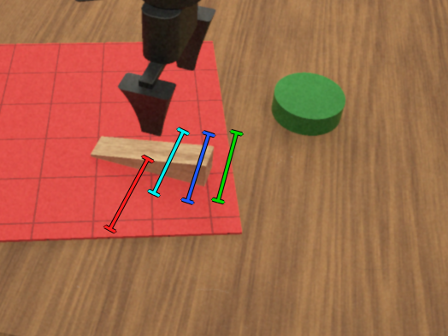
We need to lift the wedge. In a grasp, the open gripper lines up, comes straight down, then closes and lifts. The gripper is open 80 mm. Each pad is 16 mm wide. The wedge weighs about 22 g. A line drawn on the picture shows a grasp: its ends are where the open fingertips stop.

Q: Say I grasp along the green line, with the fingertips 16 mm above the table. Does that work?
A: No
